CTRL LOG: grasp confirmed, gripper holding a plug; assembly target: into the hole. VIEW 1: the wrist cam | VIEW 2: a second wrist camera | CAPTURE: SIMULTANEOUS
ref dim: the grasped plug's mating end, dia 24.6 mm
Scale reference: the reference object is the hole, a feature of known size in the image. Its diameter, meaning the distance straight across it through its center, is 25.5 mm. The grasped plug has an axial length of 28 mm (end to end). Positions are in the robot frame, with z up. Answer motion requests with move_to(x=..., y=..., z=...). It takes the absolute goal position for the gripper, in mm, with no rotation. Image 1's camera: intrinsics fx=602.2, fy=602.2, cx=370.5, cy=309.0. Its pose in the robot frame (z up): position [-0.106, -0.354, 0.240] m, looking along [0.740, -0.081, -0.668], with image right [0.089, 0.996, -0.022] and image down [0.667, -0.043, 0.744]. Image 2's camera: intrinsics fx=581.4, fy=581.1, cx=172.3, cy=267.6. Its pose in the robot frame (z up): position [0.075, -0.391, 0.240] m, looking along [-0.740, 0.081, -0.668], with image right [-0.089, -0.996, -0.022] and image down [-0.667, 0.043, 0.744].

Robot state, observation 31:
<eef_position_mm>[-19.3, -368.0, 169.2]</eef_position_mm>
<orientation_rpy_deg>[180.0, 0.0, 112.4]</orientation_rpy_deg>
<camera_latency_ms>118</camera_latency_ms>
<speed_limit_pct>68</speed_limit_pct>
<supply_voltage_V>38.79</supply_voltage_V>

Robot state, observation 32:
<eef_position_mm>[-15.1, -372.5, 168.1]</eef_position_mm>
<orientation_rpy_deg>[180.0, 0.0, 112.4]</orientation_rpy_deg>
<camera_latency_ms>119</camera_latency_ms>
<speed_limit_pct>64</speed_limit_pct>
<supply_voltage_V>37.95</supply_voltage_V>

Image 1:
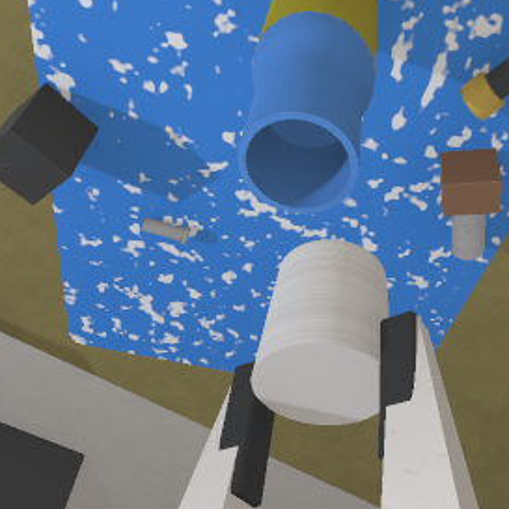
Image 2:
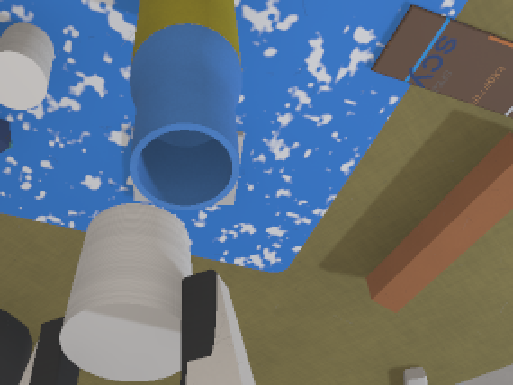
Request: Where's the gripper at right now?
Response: [-15.1, -372.5, 168.1]

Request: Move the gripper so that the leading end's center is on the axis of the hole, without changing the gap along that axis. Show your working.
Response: Now at [-15.1, -372.5, 168.1]
Move by [-6.6, -9.7, 0.0]
x: -15.1 - 6.6 = -21.7
y: -372.5 - 9.7 = -382.2
z: 168.1 + 0.0 = 168.1
Answer: move_to(x=-21.7, y=-382.2, z=168.1)

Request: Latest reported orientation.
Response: [180.0, 0.0, 112.4]

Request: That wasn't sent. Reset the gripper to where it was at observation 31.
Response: move_to(x=-19.3, y=-368.0, z=169.2)

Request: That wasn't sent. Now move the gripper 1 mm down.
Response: move_to(x=-15.1, y=-372.5, z=167.1)
